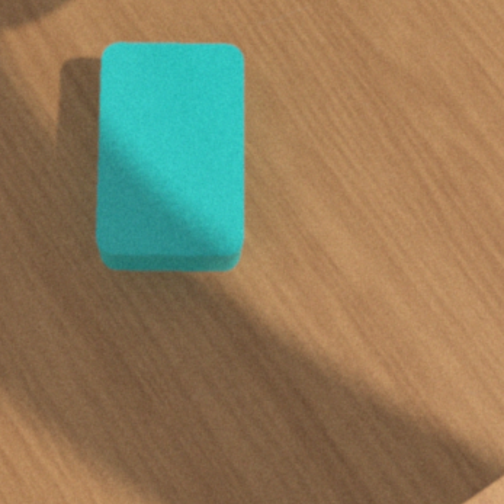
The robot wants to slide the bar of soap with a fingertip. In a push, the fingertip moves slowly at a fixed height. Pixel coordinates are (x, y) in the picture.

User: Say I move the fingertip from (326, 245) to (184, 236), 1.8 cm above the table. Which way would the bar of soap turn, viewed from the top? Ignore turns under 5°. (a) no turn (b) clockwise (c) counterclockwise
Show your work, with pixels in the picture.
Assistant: In the picture, it goes mostly left.
The center of mass is at (171, 157).
The push's line passes below the center of mass.
Pushing left, below the center of mass, turns it clockwise.
Answer: b
